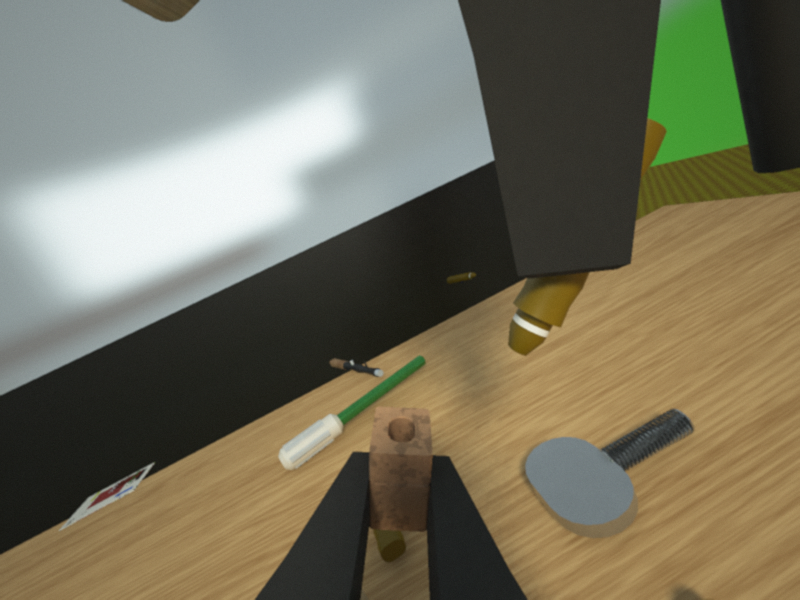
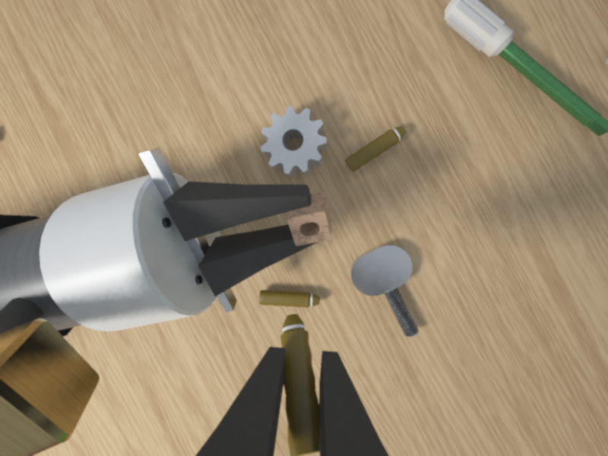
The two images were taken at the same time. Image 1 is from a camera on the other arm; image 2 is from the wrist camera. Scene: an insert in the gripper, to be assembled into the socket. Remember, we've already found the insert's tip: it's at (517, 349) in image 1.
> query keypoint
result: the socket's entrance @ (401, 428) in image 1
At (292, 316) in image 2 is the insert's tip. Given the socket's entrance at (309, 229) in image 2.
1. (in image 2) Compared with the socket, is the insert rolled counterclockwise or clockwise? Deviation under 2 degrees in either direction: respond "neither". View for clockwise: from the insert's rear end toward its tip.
Clockwise
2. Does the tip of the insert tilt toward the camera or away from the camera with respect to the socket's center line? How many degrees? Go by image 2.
Toward, 18 degrees
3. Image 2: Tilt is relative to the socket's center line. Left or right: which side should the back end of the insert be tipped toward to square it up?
Left
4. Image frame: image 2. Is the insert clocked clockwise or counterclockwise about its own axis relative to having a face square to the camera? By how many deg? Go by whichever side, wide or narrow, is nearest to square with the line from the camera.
Counterclockwise, 9 degrees
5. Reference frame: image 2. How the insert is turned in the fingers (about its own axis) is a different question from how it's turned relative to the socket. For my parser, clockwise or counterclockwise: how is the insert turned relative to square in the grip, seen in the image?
counterclockwise
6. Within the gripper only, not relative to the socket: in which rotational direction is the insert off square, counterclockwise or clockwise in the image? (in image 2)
Counterclockwise
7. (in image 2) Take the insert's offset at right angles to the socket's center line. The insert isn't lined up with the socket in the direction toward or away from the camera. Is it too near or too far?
Too far
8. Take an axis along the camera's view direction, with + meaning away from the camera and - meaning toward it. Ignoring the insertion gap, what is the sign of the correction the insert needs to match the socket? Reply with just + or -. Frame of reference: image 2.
-
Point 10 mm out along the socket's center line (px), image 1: (403, 393)
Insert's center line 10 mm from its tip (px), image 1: (542, 302)
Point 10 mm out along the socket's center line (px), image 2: (308, 241)
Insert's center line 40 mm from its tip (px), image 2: (306, 447)
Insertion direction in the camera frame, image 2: [0.07, -0.48, 0.87]
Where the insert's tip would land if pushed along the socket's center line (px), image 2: (298, 270)
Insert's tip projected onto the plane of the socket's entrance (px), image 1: (498, 467)
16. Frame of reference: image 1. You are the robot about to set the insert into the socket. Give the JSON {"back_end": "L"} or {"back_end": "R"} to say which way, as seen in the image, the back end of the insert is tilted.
{"back_end": "R"}
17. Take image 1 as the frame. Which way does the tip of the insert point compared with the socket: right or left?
Left
